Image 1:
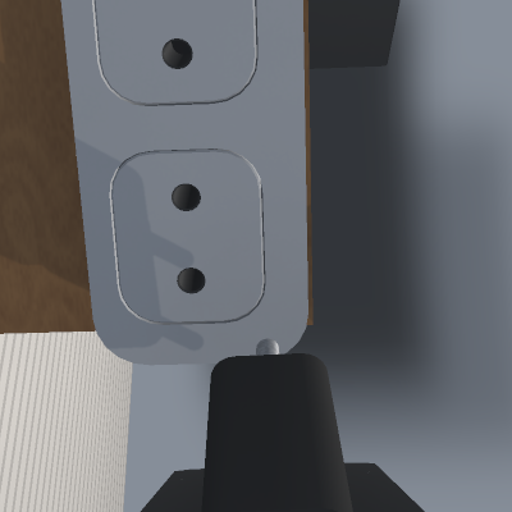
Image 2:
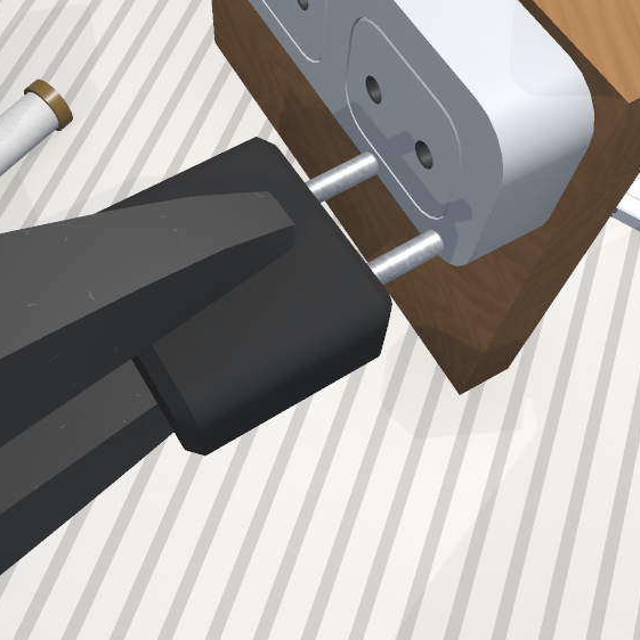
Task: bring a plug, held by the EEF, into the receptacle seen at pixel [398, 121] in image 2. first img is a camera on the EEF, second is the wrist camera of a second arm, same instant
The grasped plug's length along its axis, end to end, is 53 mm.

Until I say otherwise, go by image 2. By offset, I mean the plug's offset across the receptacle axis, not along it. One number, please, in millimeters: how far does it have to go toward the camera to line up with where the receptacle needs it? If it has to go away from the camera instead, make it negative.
-26.1 mm
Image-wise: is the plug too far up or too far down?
Too far down
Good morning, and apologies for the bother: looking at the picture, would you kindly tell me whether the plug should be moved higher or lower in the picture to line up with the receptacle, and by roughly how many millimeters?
Higher, by 13.6 mm
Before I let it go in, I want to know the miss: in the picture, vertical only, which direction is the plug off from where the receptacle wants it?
Down
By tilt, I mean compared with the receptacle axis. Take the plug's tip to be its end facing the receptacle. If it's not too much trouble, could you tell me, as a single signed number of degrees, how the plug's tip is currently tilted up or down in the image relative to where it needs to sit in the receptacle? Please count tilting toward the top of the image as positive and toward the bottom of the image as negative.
+2°
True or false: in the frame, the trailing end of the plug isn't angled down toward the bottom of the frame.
False
